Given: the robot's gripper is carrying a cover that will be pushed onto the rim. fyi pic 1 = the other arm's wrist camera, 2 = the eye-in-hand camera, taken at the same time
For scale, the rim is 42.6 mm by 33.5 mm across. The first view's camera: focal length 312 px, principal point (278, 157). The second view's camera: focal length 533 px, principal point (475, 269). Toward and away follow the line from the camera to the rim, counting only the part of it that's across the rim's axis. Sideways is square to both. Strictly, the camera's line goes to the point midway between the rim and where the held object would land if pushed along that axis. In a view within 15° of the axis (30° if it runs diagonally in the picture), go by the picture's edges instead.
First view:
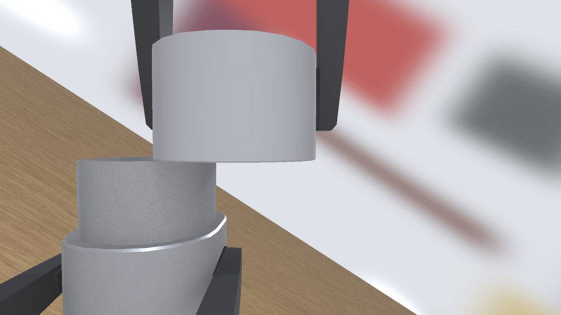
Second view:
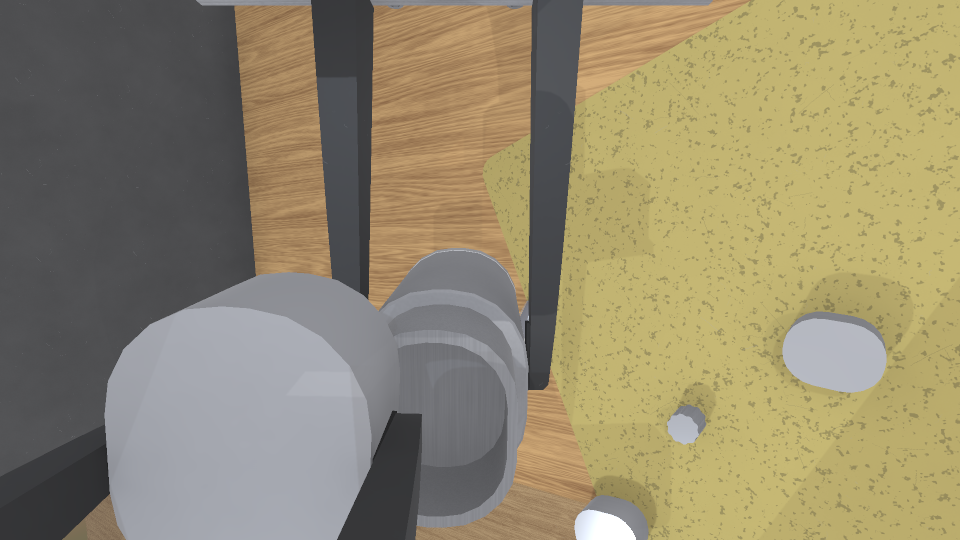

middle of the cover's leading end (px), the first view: (241, 158)
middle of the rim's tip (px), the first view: (155, 158)
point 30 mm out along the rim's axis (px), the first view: (154, 57)
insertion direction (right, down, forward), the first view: [0.00, 1.00, 0.03]
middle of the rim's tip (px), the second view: (433, 432)
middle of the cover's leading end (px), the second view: (298, 394)
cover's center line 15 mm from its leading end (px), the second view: (267, 430)
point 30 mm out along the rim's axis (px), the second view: (411, 533)
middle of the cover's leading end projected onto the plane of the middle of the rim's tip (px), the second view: (299, 393)
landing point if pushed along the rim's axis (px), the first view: (241, 159)
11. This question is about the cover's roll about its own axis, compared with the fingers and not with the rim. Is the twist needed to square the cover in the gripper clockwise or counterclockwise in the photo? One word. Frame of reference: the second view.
counterclockwise
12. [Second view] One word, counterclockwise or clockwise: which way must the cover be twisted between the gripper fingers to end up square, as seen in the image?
counterclockwise
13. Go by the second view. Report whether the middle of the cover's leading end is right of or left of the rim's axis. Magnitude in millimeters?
27 mm left
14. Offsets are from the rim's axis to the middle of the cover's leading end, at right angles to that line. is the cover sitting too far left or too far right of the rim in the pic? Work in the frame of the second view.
too far left
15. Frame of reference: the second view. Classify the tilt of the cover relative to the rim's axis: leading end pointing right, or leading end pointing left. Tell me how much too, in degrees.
0.0°
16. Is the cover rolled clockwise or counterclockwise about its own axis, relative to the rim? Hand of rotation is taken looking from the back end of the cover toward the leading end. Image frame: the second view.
clockwise
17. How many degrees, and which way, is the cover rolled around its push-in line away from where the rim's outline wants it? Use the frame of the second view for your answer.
3.4° clockwise.
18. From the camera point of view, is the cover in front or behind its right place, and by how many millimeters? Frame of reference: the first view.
In front, 15 mm
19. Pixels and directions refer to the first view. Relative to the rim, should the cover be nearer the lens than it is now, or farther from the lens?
Farther
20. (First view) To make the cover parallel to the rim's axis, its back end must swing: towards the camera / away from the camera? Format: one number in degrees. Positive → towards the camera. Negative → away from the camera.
0.0
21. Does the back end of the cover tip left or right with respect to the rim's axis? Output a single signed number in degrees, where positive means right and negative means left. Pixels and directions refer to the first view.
0.0
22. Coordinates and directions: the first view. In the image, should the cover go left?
Yes
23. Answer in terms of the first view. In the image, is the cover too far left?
No
